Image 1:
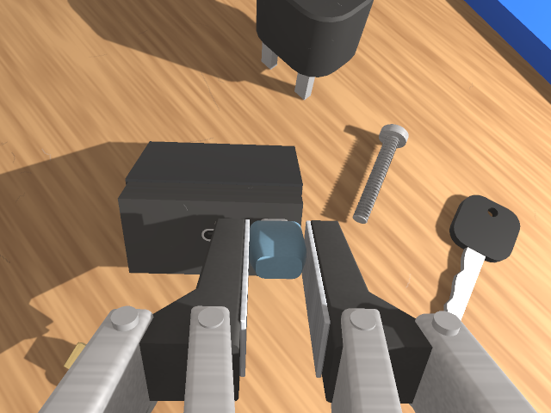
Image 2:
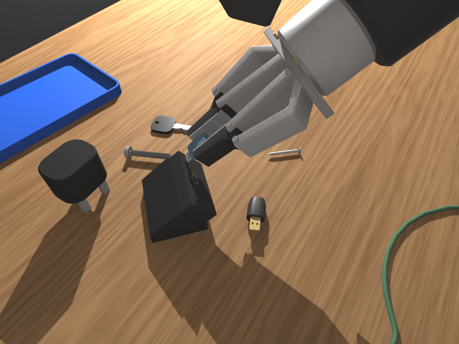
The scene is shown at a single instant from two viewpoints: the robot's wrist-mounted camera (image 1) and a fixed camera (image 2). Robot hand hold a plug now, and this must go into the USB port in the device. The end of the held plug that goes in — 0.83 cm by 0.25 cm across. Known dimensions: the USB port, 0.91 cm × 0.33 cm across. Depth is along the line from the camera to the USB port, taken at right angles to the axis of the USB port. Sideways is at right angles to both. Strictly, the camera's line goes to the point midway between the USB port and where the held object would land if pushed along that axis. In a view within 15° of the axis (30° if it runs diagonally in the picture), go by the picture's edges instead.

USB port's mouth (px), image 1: x=218, y=235
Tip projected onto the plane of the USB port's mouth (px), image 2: x=184, y=160
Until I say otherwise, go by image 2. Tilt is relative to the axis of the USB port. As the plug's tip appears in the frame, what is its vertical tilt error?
Tip tilted down
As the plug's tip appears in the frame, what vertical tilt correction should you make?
Tip tilted up
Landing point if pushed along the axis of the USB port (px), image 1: x=274, y=217
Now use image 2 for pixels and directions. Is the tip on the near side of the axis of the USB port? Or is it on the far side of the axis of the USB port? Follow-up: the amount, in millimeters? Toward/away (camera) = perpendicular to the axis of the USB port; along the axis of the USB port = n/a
7 mm to the far side
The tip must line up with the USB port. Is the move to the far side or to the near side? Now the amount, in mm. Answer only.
7 mm to the near side
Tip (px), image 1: x=274, y=222
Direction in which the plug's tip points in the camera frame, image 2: [-0.66, 0.61, 0.44]
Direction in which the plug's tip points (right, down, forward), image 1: [-0.02, -0.38, 0.93]
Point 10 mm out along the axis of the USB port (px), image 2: x=203, y=171
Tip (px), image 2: x=186, y=158
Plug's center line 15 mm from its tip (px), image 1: x=276, y=246
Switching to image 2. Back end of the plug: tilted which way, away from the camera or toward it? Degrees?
Toward the camera, 5°
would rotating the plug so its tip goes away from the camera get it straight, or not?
no
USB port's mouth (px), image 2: x=194, y=178
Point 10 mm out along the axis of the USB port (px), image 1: x=215, y=254
